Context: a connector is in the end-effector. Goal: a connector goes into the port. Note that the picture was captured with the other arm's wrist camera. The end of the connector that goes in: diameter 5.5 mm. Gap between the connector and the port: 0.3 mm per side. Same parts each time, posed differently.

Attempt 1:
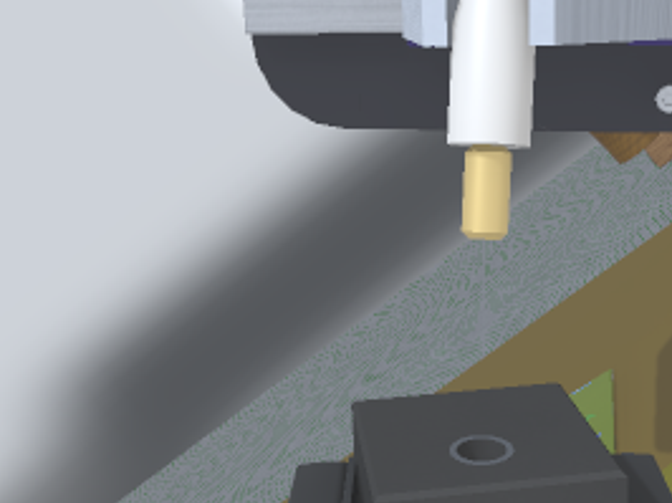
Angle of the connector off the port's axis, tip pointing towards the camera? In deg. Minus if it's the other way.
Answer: +13.3
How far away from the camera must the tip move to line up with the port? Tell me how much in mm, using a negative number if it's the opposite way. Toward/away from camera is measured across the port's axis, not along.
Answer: -4
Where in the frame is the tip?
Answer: (484, 239)
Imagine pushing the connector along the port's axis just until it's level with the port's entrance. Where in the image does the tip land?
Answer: (487, 436)
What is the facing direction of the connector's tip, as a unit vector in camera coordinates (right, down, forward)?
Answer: [-0.04, 1.00, 0.05]

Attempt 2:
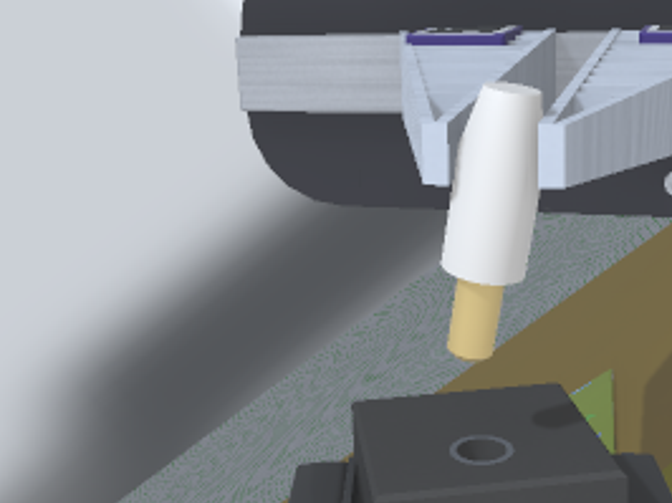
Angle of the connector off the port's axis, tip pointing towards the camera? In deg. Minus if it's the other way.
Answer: -3.3
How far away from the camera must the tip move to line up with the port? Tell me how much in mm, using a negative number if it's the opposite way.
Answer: -1
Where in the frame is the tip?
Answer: (469, 355)
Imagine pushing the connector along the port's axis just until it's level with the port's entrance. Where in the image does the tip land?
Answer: (470, 448)
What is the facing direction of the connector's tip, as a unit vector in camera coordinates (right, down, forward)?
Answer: [-0.13, 0.93, 0.33]

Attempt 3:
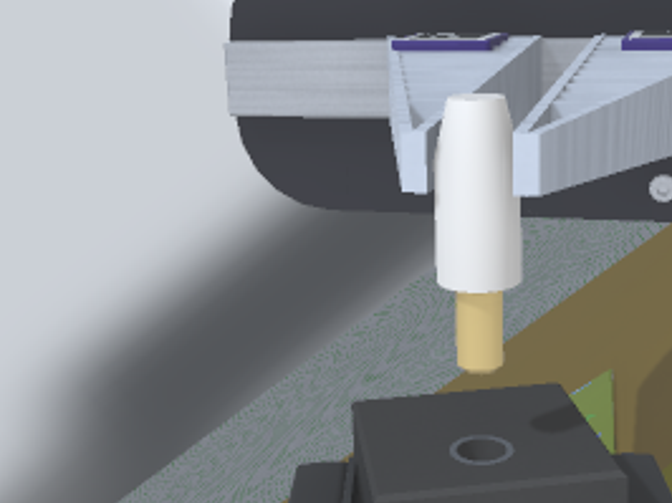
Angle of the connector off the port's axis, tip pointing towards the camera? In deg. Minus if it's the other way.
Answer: 0.0
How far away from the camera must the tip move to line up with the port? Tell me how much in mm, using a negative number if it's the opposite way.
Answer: 0
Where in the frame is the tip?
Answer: (480, 368)
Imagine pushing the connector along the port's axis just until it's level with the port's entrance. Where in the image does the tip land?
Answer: (481, 450)
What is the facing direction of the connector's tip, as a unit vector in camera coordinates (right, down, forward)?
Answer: [0.03, 0.96, 0.27]

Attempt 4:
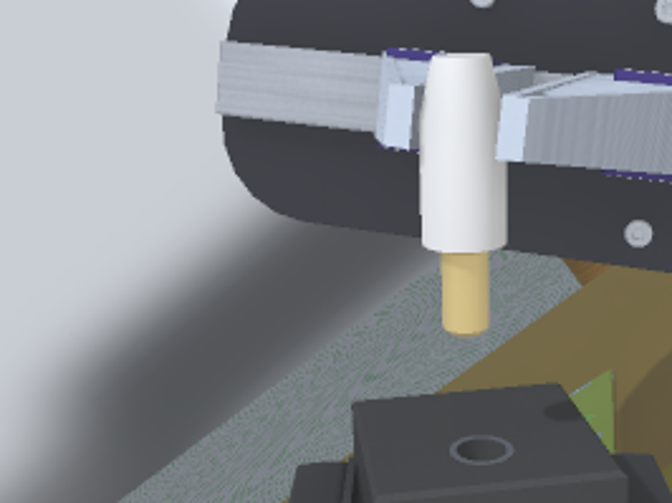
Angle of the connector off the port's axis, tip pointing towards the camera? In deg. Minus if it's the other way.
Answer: 0.0
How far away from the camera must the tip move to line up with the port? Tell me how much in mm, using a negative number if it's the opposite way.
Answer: 0
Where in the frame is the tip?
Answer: (466, 331)
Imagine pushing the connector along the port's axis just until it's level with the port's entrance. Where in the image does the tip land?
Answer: (468, 448)
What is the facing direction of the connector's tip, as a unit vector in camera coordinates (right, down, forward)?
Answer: [0.03, 0.96, 0.27]

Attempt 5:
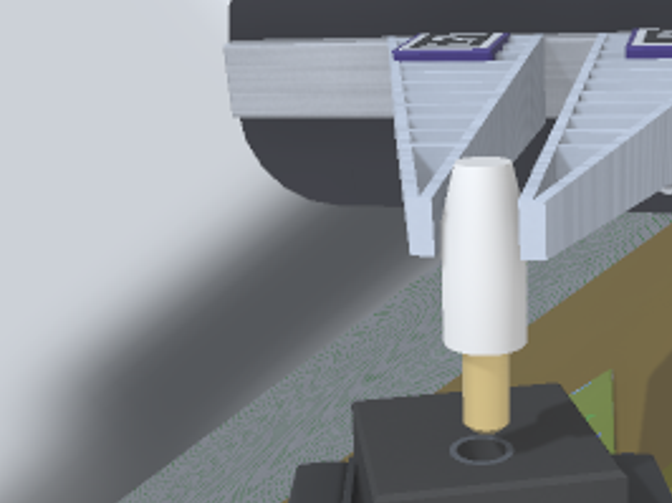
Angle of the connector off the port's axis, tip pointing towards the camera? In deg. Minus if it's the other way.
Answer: 0.0
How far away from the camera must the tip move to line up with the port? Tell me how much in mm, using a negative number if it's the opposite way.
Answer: +1
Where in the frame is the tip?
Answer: (486, 426)
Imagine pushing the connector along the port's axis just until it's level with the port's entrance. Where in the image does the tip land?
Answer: (486, 453)
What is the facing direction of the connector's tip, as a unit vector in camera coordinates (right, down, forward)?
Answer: [0.03, 0.96, 0.27]

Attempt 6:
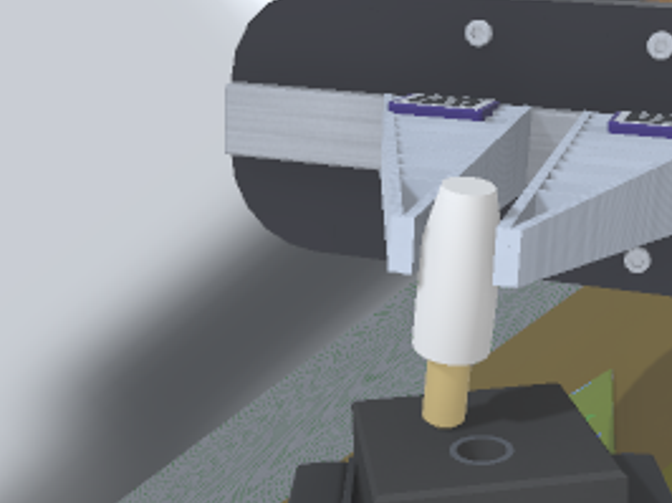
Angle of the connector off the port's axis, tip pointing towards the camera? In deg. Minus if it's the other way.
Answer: -7.9
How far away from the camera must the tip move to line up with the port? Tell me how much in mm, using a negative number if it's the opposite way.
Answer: -7
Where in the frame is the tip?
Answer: (443, 420)
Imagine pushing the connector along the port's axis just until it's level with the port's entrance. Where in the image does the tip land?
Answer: (443, 424)
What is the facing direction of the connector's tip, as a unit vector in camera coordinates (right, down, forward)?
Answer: [-0.09, 0.91, 0.40]

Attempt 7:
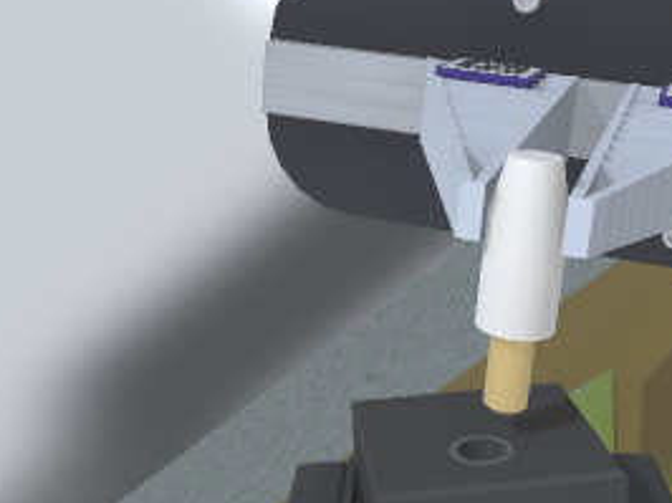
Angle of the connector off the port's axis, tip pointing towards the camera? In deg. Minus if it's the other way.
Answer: -0.8
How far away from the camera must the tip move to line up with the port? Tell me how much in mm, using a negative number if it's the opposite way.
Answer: -5
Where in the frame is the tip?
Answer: (504, 408)
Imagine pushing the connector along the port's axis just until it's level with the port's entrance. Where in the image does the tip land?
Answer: (504, 433)
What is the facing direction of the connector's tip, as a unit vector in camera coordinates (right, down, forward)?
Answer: [-0.09, 0.95, 0.29]
